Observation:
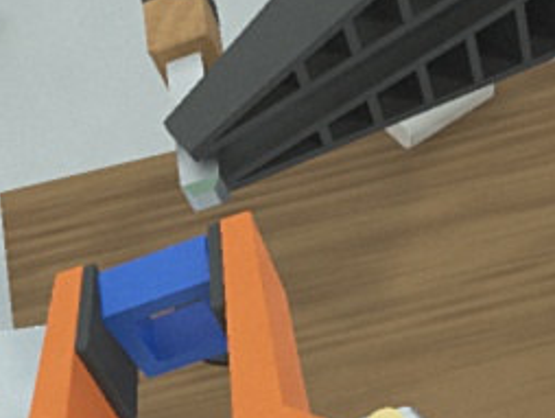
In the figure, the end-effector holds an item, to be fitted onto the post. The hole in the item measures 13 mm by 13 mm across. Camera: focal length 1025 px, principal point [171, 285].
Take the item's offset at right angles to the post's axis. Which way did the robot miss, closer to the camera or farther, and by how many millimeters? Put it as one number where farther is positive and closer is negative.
-1 mm

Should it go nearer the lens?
No

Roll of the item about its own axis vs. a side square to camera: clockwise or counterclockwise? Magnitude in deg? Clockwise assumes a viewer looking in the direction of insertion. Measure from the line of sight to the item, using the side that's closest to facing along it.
counterclockwise, 16°

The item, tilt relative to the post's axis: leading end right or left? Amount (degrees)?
left, 3°

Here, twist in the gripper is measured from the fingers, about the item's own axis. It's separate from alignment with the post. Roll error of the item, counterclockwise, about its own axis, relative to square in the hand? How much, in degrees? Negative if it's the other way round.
0

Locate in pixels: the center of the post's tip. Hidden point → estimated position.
[207, 200]

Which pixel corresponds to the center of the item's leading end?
[171, 286]

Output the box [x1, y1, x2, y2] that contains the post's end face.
[194, 190, 221, 209]

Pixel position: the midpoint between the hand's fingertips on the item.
[171, 284]

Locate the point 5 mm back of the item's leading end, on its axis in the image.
[175, 308]

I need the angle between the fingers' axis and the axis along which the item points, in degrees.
13°

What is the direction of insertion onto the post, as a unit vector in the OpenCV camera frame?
[-0.08, -0.78, 0.63]

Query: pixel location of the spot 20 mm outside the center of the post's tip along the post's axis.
[219, 282]

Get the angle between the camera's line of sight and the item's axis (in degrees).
51°

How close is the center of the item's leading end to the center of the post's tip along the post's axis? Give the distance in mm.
20 mm
